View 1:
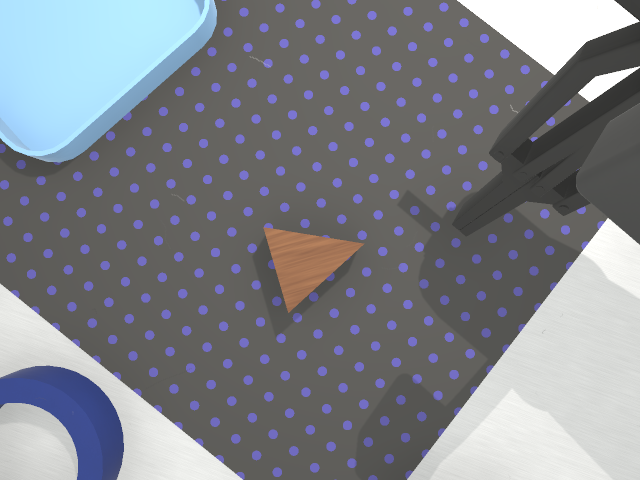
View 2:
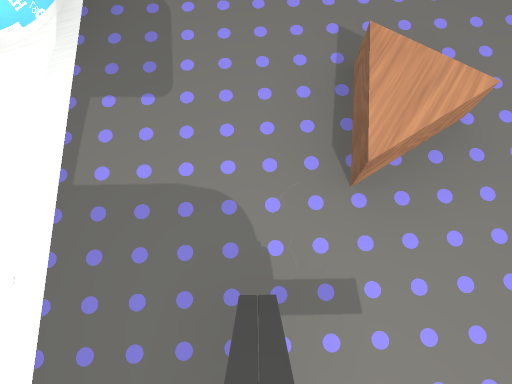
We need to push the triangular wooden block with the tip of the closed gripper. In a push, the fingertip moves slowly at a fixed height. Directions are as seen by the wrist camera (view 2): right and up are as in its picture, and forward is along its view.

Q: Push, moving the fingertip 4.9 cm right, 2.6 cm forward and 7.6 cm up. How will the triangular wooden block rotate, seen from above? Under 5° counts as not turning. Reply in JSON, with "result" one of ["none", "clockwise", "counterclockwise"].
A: {"result": "counterclockwise"}
